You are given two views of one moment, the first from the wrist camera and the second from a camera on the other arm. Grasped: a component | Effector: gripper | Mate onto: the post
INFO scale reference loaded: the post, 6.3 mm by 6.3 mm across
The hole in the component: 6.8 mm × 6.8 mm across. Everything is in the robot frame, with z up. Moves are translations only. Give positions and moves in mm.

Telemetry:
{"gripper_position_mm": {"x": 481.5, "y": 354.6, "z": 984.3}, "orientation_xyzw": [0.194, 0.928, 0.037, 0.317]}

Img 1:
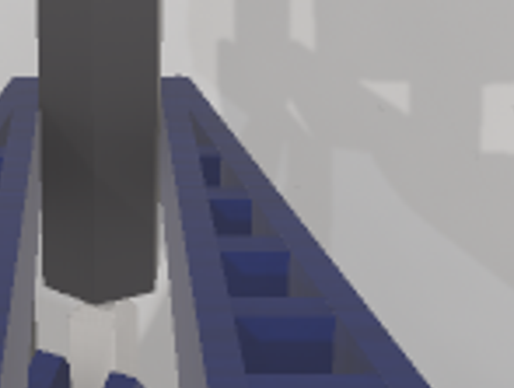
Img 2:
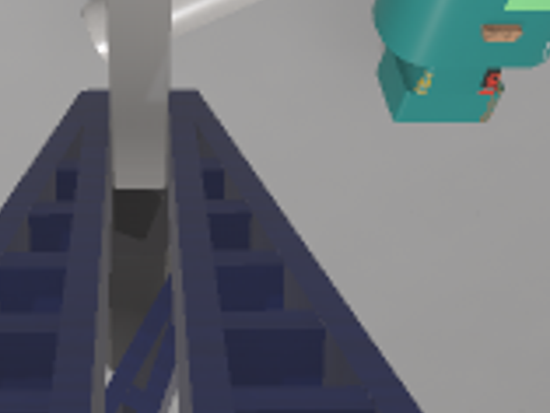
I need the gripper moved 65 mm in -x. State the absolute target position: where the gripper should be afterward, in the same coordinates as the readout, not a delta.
{"x": 416.5, "y": 354.6, "z": 984.3}
